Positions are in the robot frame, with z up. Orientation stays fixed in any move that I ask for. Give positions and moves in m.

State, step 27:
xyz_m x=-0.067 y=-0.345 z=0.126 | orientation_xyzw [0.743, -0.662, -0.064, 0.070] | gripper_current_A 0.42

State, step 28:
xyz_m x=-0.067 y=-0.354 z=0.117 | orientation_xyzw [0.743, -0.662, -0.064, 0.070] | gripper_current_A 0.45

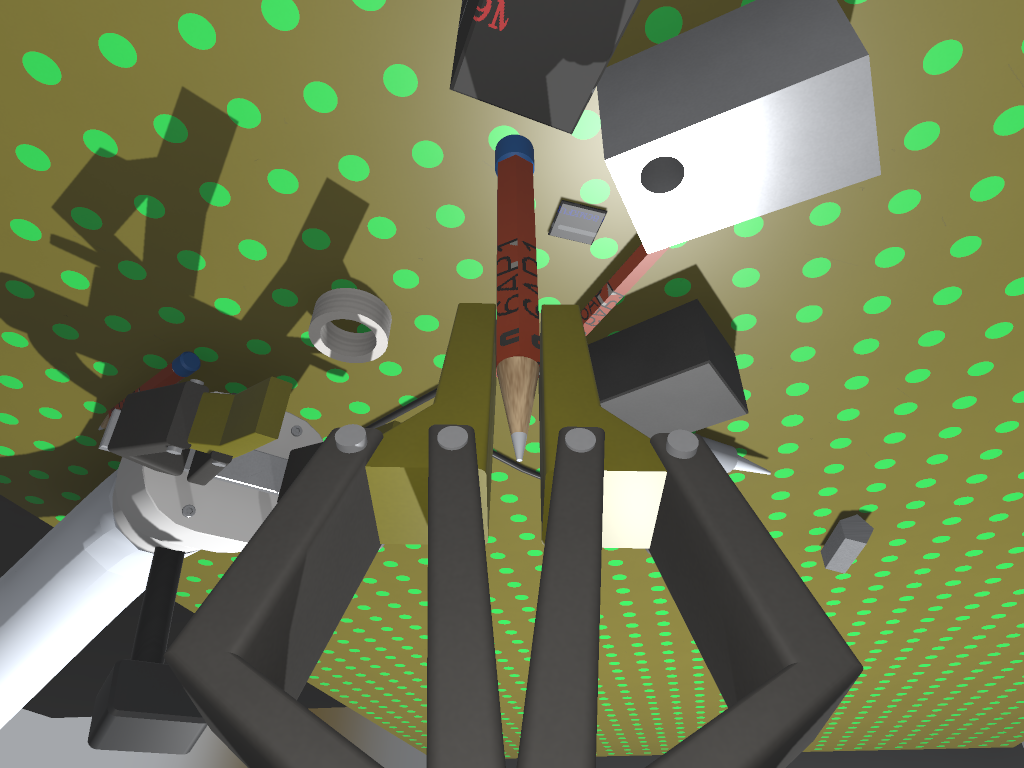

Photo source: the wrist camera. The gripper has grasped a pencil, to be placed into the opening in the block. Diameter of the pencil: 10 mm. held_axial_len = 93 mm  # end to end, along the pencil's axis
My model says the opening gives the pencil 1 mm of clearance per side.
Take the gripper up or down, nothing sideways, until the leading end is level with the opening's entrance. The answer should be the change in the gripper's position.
x=0.000 y=0.000 z=-0.004
